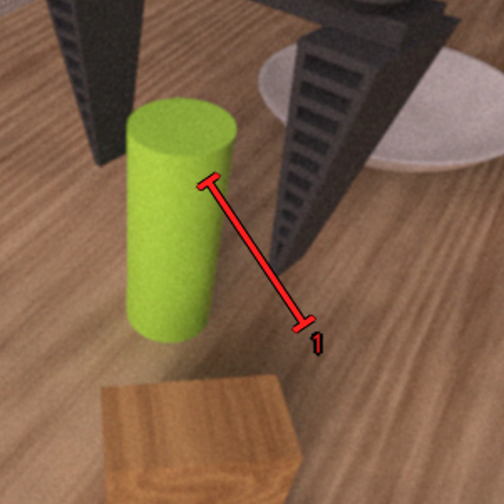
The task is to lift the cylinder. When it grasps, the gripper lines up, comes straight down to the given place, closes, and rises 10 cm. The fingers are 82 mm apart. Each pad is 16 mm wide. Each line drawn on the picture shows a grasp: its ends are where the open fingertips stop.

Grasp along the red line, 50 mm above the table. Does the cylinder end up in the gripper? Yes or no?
No
